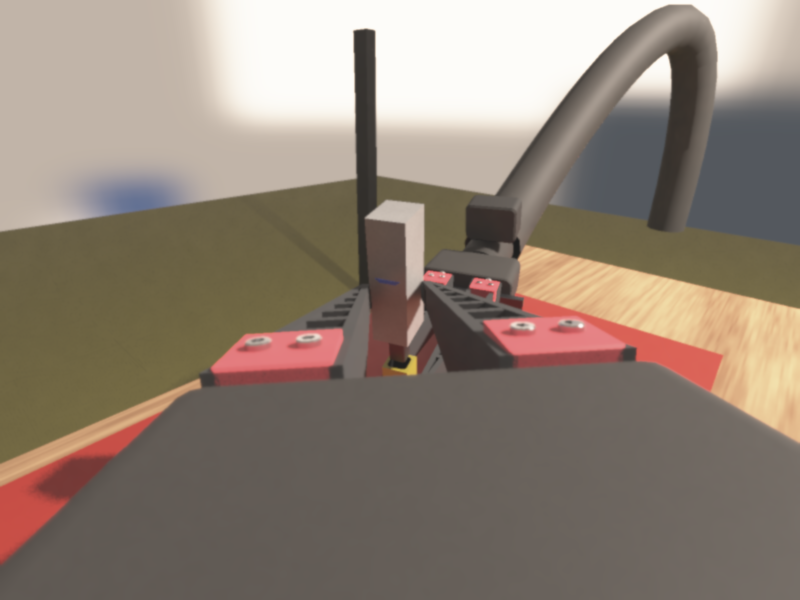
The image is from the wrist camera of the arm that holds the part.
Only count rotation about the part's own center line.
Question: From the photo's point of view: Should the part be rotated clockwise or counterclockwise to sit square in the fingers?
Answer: counterclockwise
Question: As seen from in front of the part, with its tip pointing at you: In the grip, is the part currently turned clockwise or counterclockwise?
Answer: counterclockwise
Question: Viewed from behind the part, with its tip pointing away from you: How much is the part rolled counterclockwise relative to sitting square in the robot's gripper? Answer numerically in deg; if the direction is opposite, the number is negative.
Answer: -25
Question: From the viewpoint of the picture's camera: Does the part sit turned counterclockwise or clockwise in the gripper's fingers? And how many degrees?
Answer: clockwise, 25°
